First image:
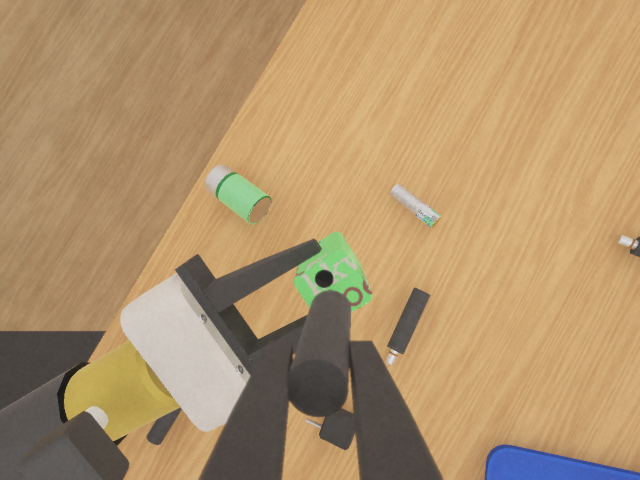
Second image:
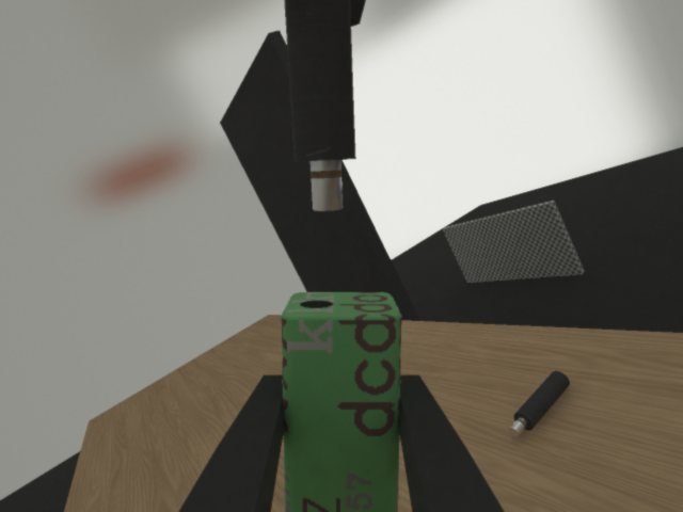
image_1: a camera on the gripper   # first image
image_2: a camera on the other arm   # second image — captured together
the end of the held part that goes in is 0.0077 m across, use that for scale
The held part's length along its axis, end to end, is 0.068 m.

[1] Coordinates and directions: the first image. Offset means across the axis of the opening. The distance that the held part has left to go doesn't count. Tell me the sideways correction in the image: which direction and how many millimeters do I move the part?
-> Left, 3.1 mm
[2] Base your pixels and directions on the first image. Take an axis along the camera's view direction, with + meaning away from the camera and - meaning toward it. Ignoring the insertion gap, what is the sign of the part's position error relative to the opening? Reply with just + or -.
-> +
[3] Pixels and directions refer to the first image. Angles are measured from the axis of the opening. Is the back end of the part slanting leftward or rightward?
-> It slants leftward.
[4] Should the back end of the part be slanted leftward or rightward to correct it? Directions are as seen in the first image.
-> It should be slanted rightward.
